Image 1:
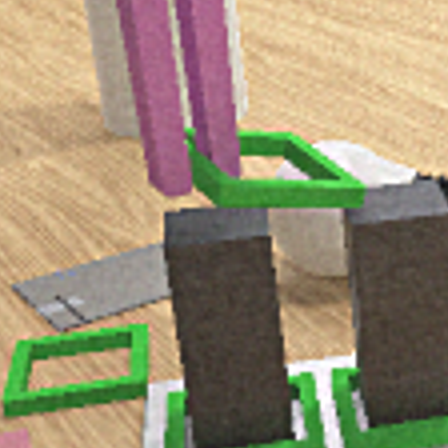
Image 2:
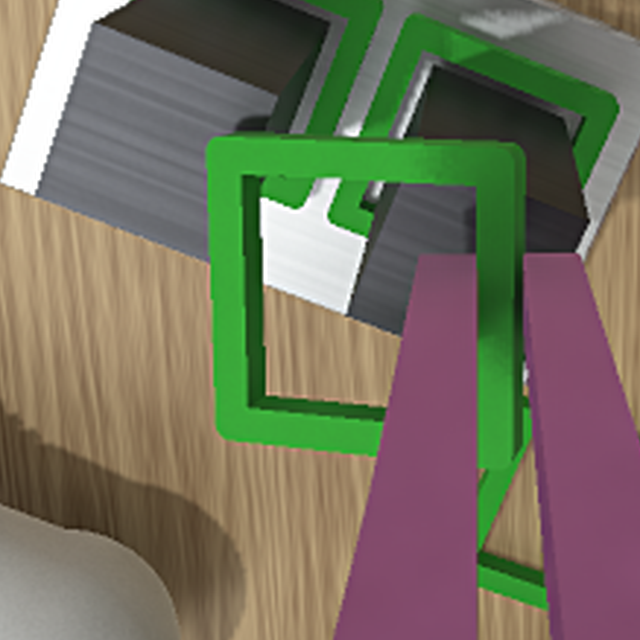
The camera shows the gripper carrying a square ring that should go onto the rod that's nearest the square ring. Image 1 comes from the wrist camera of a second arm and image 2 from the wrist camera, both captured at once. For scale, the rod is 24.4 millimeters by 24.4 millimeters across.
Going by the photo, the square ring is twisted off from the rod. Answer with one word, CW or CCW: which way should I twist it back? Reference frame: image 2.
CW
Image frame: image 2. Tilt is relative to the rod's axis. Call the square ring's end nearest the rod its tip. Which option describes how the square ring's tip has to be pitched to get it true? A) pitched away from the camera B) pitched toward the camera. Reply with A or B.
B
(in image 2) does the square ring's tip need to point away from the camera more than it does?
no
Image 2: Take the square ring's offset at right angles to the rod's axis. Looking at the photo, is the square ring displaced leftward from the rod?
Yes
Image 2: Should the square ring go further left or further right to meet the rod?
right
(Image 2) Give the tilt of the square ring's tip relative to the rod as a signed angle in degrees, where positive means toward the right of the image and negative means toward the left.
+17°
